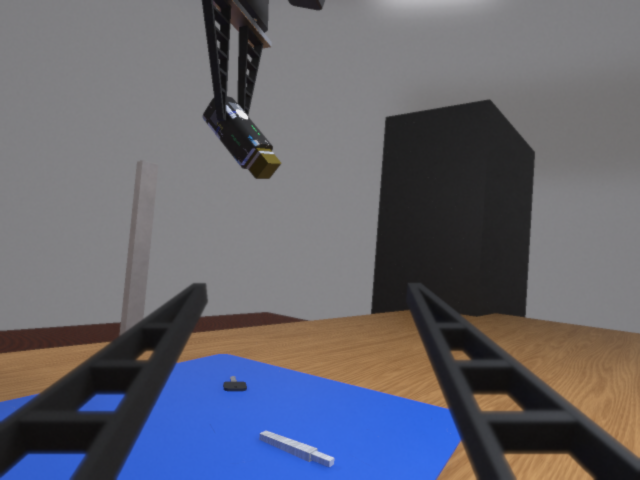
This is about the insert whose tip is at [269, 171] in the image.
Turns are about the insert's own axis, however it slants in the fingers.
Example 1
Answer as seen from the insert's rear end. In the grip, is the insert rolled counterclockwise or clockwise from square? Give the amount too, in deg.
Clockwise, 17°
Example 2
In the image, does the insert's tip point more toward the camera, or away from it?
Toward
